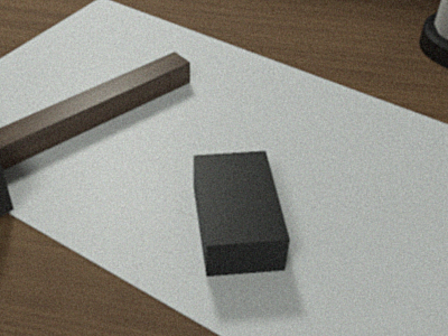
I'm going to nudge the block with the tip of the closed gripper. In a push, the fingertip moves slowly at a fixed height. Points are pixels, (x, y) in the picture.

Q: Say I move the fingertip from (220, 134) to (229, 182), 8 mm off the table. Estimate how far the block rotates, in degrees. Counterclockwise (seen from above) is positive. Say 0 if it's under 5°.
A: 0
